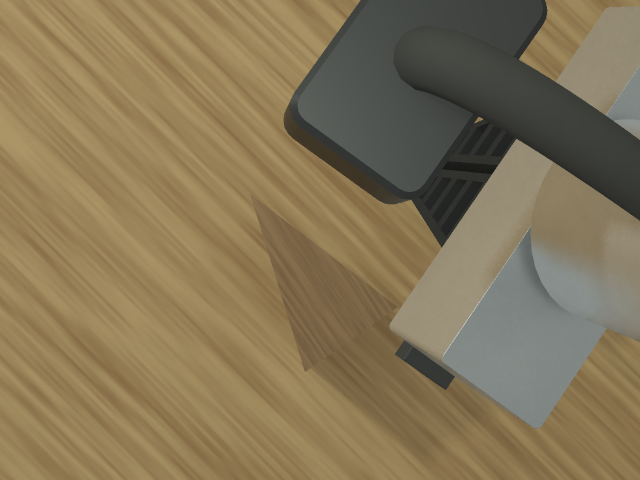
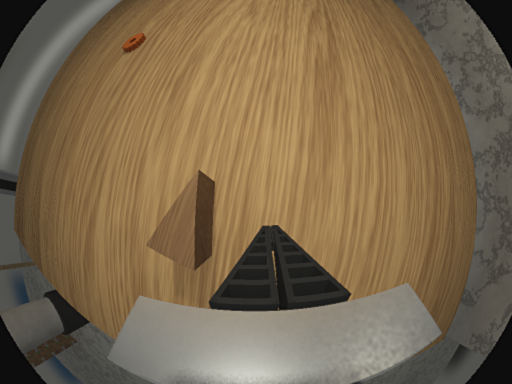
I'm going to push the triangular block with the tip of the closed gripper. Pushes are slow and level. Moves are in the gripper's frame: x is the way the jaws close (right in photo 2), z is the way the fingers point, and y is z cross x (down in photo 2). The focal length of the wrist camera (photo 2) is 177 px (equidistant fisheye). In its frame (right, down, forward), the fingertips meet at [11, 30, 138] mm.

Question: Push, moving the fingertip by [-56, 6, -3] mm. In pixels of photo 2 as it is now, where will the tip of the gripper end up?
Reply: [201, 237]

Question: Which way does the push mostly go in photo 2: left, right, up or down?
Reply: left

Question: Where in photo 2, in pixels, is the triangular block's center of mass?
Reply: [189, 227]

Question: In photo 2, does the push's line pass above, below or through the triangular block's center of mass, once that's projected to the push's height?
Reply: Below it

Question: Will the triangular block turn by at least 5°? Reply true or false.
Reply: true

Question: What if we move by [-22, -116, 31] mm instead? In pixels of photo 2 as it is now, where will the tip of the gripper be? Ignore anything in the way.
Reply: [242, 83]

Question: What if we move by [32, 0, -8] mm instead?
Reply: [311, 233]

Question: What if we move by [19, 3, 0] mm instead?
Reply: [293, 231]
